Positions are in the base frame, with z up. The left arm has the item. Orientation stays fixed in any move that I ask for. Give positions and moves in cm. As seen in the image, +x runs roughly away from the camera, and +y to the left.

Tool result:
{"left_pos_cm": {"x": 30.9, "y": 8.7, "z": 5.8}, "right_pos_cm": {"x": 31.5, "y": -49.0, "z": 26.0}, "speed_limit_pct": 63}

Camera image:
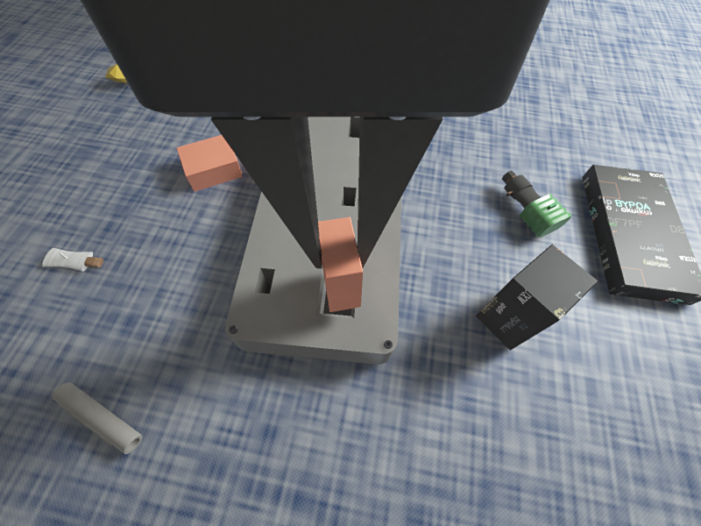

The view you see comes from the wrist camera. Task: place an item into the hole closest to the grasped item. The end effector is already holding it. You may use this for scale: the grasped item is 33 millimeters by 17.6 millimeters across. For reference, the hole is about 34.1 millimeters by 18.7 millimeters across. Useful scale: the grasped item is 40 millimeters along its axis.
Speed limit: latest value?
63%
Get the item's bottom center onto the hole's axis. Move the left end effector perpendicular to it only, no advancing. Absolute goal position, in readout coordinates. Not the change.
{"x": 31.2, "y": 8.8, "z": 5.8}
